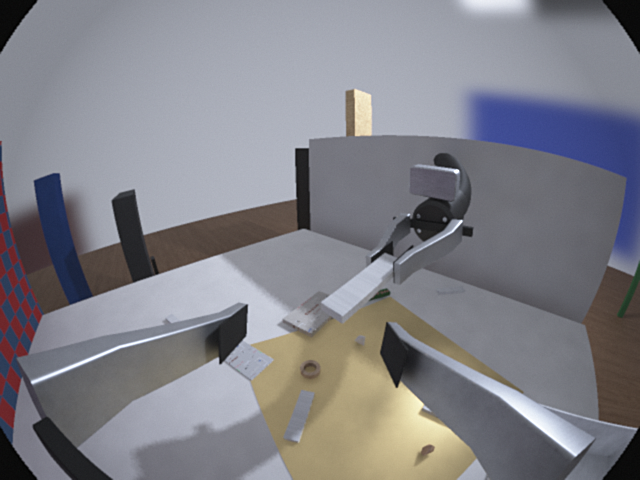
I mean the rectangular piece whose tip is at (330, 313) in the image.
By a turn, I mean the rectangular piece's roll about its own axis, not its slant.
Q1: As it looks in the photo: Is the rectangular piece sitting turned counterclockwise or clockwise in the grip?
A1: clockwise
